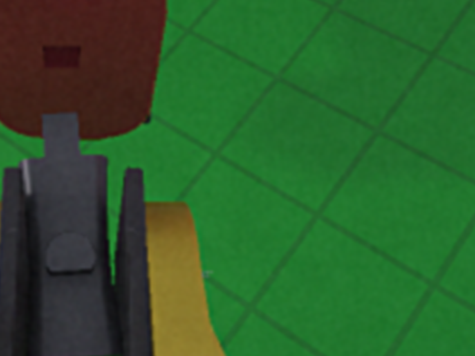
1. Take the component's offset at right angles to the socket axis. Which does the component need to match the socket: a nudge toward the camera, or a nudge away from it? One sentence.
It needs a nudge away from the camera.

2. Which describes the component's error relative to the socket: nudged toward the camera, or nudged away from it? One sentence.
It's nudged toward the camera.

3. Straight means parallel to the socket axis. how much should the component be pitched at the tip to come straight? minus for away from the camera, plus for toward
-11°

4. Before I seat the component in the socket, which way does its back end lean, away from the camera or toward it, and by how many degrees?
Away from the camera, by 11 degrees.

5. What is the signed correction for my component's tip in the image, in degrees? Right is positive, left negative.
5°
